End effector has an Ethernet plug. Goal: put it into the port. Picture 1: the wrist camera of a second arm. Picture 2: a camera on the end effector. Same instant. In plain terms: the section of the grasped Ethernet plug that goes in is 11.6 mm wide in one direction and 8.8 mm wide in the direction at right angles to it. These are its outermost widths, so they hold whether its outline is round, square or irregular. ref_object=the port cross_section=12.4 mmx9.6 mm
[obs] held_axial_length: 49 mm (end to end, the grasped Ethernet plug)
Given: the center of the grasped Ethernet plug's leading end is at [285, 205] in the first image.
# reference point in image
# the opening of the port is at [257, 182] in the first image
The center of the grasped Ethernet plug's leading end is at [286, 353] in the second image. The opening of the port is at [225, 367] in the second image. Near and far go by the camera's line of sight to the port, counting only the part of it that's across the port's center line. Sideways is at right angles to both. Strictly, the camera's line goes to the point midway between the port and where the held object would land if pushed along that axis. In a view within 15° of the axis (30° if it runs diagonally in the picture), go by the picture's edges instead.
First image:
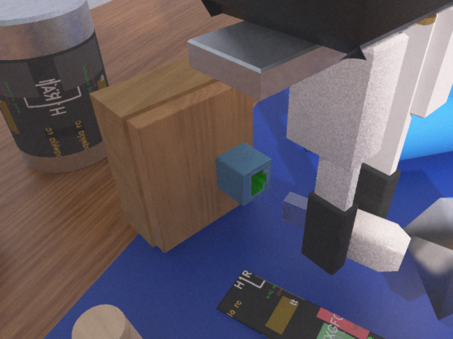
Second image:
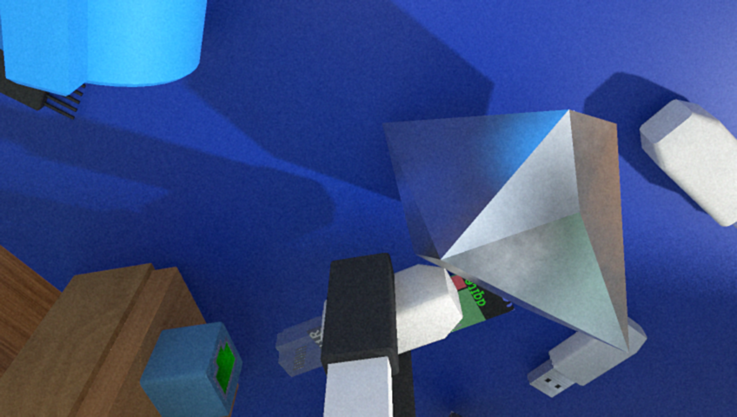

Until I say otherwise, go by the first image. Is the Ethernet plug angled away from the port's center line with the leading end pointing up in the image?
No

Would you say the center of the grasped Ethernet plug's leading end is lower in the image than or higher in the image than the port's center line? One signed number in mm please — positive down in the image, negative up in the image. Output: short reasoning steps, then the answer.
Leading end at [285, 205], port at [257, 182]
Gap along the axis ≈ 17.2 mm
Pushed straight in, it lands at [257, 186]
Its miss has a component of 2.9 px down in the image
Scale that way ≈ 2.2 px/mm
Offset = 2.9 / 2.2 = 1.3 mm
=> 1.3

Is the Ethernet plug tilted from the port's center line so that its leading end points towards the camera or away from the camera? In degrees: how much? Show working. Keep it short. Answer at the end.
If it were straight, the Ethernet plug would be seen about 63° from end-on
It's seen about 73° from end-on
Its rear end leans 73 - 63 = 10° away from the camera, so its leading end points towards the camera
=> 10° towards

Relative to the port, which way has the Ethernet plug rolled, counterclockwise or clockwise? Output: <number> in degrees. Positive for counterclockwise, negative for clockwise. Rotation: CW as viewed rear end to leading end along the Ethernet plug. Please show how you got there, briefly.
Across its leading end, its midline runs from [280, 211] to [290, 199]
Matched to the port, that would run from [280, 211] to [290, 199]
So it's rolled about 0°
=> 0

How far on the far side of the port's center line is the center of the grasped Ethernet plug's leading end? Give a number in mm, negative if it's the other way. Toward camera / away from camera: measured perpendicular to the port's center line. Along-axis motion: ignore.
1.7
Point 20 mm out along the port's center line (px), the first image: [290, 205]
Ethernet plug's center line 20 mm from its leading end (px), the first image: [329, 224]
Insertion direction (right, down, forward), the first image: [-0.65, -0.46, 0.60]
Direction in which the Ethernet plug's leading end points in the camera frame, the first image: [-0.83, -0.33, 0.45]
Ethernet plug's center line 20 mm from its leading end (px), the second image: [350, 329]
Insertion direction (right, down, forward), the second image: [-0.98, 0.16, 0.12]
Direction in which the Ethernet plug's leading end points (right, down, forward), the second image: [-0.89, 0.38, 0.25]
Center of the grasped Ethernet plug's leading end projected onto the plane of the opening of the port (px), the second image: [227, 361]
